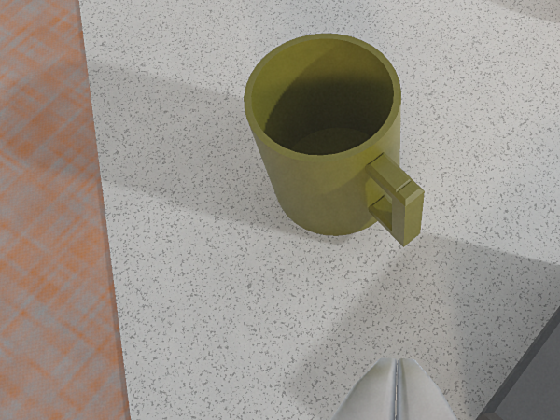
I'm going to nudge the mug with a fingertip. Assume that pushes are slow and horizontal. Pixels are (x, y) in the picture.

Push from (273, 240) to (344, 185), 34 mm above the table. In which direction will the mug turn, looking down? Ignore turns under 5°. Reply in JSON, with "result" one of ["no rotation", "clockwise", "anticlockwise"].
{"result": "anticlockwise"}
